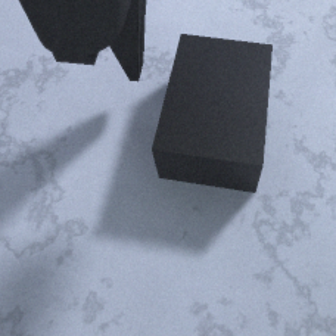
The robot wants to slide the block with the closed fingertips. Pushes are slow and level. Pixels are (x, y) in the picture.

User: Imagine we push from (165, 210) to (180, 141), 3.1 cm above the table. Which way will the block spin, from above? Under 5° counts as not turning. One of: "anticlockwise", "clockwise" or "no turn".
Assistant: clockwise
